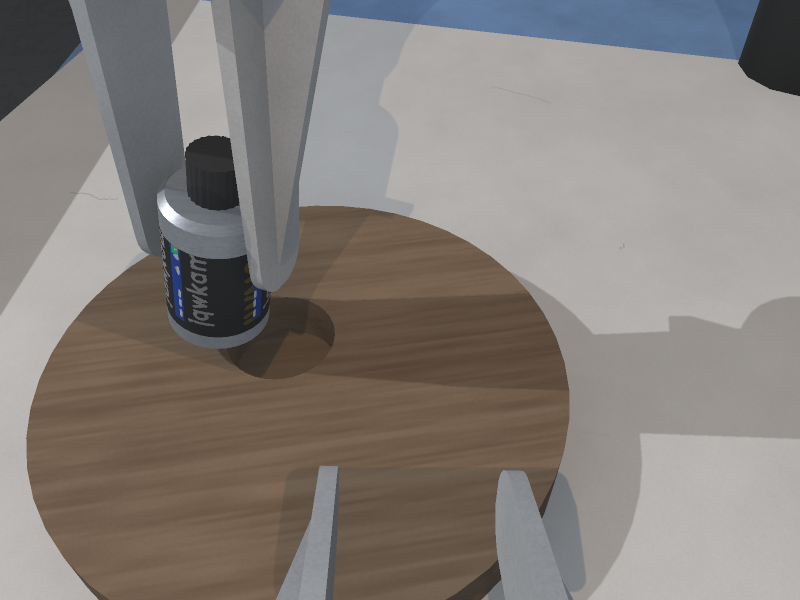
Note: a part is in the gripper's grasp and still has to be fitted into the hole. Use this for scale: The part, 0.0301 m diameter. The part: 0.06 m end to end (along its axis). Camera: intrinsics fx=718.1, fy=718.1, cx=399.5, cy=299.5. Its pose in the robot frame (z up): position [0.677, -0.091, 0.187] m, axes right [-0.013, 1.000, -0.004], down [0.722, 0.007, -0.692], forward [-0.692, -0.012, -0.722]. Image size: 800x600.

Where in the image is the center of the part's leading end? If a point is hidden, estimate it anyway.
[219, 314]
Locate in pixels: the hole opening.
[280, 336]
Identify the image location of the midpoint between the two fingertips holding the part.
[222, 265]
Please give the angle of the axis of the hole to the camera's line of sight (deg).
42 degrees
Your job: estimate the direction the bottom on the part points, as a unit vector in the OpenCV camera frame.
[-0.17, 0.67, 0.72]
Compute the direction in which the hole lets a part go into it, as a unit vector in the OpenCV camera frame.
[0.00, 0.69, 0.72]
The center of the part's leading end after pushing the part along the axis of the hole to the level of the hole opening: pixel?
[223, 328]
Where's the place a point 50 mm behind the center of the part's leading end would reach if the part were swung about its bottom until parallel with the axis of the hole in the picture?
[183, 182]
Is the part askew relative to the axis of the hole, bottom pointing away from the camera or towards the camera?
Away
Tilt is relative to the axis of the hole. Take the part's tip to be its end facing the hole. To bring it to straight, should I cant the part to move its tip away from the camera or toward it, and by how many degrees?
Tip toward the camera, 4°
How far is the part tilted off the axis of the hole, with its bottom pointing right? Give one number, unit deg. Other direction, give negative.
-9
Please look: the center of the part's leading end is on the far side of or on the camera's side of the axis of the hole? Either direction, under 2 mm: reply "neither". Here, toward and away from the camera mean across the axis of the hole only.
Far side
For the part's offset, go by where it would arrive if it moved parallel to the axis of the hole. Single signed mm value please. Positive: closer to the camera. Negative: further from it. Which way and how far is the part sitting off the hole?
-8.8
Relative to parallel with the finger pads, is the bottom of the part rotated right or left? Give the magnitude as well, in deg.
Left, 10 degrees
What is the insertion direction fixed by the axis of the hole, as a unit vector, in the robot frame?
[0.00, 0.00, -1.00]
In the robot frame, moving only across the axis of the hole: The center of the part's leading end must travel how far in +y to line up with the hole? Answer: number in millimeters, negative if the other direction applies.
18.4
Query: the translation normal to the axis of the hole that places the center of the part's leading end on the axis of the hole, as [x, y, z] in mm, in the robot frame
[3.1, 18.4, 0.0]
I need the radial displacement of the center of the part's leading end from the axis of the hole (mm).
18.7 mm
